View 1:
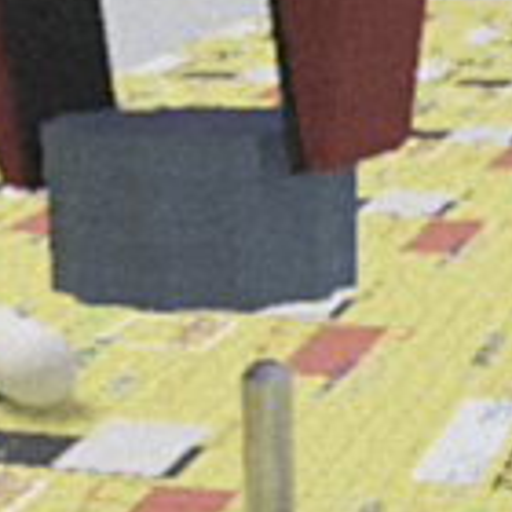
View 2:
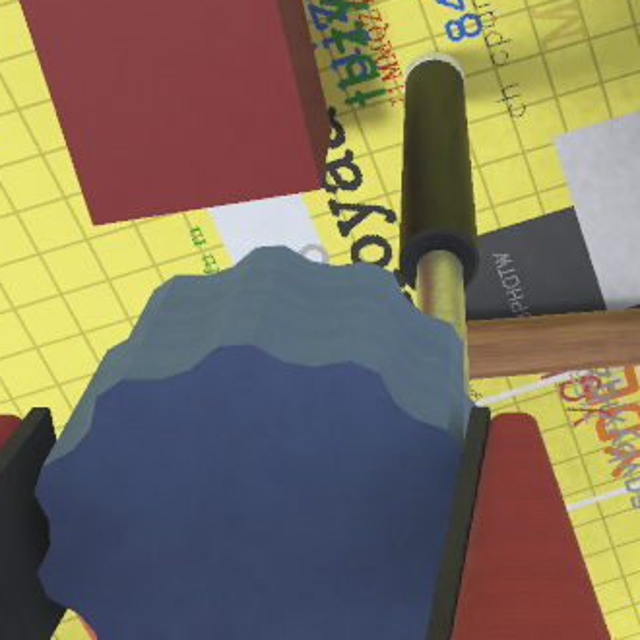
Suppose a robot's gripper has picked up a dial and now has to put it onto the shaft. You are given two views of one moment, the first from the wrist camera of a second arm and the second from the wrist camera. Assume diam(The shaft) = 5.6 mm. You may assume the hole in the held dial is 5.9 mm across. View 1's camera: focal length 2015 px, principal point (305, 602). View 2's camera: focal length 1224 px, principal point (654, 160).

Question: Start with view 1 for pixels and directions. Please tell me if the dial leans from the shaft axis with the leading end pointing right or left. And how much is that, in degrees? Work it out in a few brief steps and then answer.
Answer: Leading end at (204, 284)
10 mm back along its center line: (202, 191)
If it were straight, that would be at (201, 192)
The difference has a component of 0.9 px right
At about 9.35 px/mm, that's 0.9 / 9.35 = 0.1 mm
Its rear end leans asin(0.1 / 10) = 1° that way, so its leading end points left
=> Left, 1°

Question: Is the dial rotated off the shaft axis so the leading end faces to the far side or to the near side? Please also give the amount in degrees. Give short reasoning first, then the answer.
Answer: If it were straight, the dial would be seen about 76° from end-on
It's seen about 80° from end-on
Its rear end leans 80 - 76 = 4° to the far side, so its leading end points to the near side
=> Near side, 4°

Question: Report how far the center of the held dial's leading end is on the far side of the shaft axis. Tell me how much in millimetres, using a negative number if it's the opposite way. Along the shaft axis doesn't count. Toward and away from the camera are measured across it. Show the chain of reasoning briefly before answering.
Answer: View 1: leading end at (204, 284), shaft at (266, 362)
View 2: leading end at (292, 414), shaft at (444, 444)
Let g be the gap along the axis, d the offset away from view 1's camera, and s the offset to the right in view 1
s ≈ -6.3 mm
In view 1 it looks 8.6 mm out along the axis: 0.96 g + 0.28 d = 8.6
In view 2 it looks -3.5 mm out along the axis: 0.59 g - 0.65 d - 0.47 s = -3.5
Solving: g = 4.8 mm, d = 14.3 mm
=> +14.3
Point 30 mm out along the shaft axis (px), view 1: (259, 65)
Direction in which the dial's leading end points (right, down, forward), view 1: [0.01, 0.94, 0.33]
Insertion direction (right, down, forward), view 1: [0.02, 0.92, 0.39]
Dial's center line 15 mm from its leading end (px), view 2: (267, 517)
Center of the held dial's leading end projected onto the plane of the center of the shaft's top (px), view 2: (297, 384)
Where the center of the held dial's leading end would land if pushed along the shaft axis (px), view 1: (206, 327)

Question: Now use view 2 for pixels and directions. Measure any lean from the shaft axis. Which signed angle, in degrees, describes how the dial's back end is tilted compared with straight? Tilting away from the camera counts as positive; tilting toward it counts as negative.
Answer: -3°

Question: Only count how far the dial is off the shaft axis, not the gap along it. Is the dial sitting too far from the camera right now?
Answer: No

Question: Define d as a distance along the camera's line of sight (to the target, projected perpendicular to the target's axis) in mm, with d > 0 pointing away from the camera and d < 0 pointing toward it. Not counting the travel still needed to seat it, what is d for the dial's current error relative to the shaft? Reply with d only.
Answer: -6.6
